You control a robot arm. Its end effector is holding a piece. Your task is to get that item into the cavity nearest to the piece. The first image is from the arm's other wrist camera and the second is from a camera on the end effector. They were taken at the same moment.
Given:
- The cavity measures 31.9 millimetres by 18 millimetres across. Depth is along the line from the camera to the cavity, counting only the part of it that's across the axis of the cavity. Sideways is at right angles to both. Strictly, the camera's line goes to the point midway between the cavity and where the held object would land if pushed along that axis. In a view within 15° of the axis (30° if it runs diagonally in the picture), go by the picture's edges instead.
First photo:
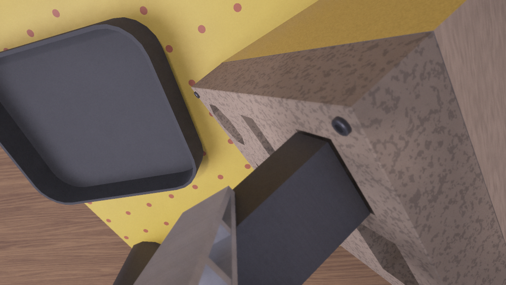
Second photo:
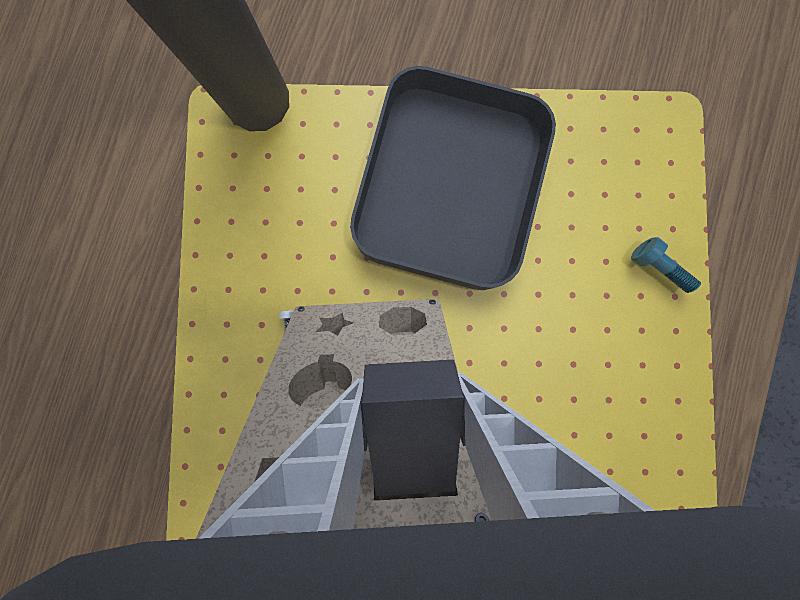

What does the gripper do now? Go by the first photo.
It's lined up and straight, so slide it straight in.
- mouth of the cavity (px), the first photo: (334, 171)
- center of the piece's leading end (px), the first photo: (333, 171)
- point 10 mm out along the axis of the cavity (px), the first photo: (312, 193)
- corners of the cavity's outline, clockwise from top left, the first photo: (295, 128), (330, 139), (375, 216), (337, 195)
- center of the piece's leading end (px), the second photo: (414, 473)
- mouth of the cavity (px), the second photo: (414, 474)
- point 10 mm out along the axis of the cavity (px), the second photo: (413, 460)
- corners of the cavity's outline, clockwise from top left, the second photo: (375, 455), (450, 451), (458, 495), (373, 500)
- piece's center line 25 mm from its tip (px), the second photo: (412, 434)
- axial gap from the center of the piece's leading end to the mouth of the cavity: 0.2 mm
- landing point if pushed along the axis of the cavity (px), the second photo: (414, 473)
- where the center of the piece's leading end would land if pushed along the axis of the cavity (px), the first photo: (334, 171)
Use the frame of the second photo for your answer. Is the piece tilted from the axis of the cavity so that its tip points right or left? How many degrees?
0°
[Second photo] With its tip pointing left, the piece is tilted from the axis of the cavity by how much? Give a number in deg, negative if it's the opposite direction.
0
